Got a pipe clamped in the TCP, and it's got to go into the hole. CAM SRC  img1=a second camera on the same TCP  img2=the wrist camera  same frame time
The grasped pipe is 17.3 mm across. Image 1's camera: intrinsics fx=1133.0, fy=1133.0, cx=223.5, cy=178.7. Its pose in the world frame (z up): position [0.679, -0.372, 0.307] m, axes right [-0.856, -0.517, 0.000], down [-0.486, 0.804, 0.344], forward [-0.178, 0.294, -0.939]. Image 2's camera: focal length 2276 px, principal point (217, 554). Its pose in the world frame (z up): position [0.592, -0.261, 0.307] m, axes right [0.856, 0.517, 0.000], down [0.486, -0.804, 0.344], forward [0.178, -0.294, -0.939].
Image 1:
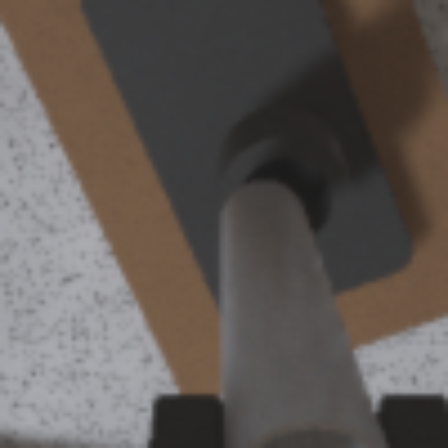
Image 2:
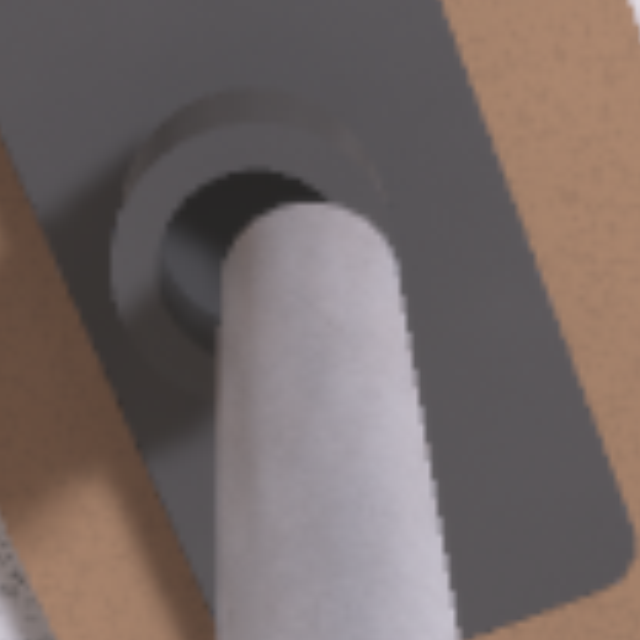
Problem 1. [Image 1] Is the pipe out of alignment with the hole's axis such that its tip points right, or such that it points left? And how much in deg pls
1 degree left
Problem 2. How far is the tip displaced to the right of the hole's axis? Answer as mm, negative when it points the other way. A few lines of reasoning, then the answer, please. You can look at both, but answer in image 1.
Tip at (263, 221), hole at (285, 202)
Gap along the axis ≈ 9.9 mm
Pushed straight in, it lands at (261, 204)
Its miss has a component of 23.8 px left
Scale that way ≈ 4.68 px/mm
Offset = 23.8 / 4.68 = 5.1 mm
Final answer: -5.1
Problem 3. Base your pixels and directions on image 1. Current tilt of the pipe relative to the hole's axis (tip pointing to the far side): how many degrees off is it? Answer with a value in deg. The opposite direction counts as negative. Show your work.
If it were straight, the pipe would be seen about 22° from end-on
It's seen about 13° from end-on
Its tail end leans 22 - 13 = 9° to the near side, so its tip points to the far side
Final answer: +9
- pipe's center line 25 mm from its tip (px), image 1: (268, 251)
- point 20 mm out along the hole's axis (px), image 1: (290, 238)
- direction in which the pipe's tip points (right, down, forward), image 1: [0.00, -0.18, 0.98]
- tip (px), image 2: (309, 286)
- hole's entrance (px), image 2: (255, 268)
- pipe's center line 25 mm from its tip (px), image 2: (318, 400)
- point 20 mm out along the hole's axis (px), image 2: (258, 317)
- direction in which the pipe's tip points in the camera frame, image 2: [0.00, -0.50, 0.87]
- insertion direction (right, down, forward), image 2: [0.00, -0.34, 0.94]
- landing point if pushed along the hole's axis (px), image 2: (305, 264)
